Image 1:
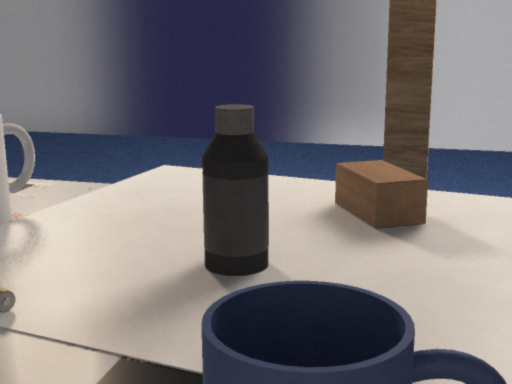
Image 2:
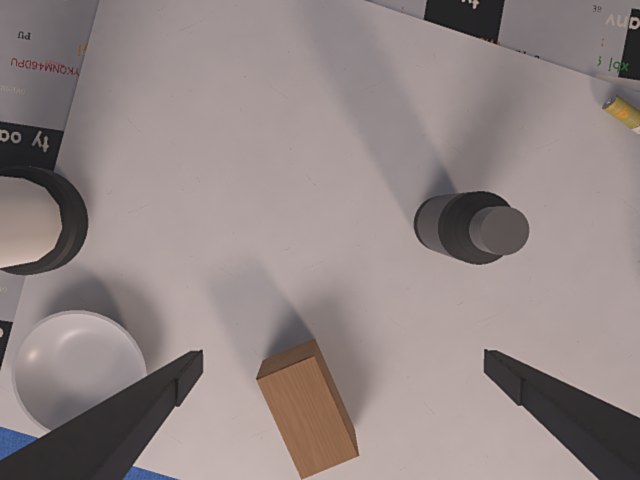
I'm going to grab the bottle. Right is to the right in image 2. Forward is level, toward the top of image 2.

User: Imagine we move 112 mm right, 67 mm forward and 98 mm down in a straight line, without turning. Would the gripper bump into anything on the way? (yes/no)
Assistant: no
